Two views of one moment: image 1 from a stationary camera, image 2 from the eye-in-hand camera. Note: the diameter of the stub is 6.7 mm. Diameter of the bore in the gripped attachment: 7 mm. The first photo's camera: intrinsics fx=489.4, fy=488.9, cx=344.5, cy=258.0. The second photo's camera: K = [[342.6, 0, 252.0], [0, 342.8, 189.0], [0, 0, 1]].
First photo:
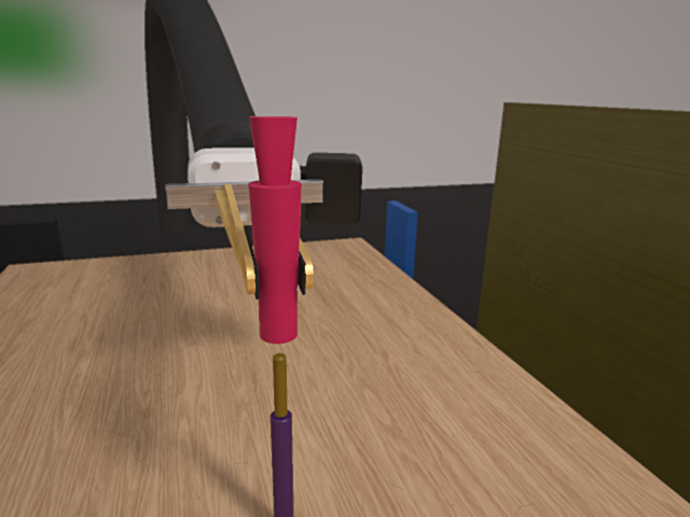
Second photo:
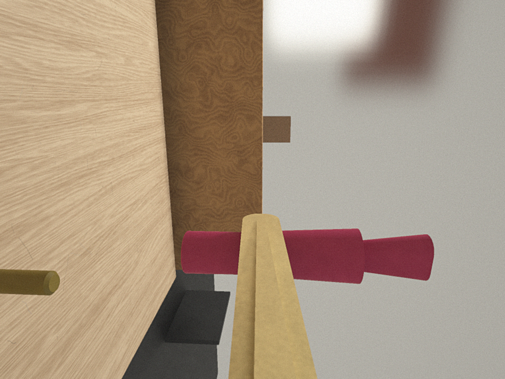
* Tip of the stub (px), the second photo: [54, 283]
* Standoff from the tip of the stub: 29 mm
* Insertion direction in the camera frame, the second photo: [-1.00, -0.01, 0.07]
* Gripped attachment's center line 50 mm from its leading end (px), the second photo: [323, 255]
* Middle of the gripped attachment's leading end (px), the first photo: [278, 335]
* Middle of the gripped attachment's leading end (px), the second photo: [186, 251]
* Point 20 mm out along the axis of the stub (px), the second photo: [124, 285]
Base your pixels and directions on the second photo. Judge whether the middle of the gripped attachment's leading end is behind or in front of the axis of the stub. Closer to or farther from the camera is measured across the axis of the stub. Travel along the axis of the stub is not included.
Behind
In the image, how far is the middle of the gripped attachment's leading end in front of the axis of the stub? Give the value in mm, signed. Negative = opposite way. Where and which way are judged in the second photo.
-31
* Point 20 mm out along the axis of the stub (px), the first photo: [278, 318]
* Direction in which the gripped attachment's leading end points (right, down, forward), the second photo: [-1.00, -0.01, 0.07]
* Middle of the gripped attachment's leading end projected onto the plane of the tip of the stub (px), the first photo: [280, 394]
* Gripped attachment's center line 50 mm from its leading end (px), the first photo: [275, 215]
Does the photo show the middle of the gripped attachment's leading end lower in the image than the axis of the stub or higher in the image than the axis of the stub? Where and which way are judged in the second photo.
Higher
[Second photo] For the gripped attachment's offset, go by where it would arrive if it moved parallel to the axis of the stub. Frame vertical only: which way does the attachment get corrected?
Toward the bottom
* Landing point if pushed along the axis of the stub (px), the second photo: [111, 249]
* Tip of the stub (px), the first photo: [279, 355]
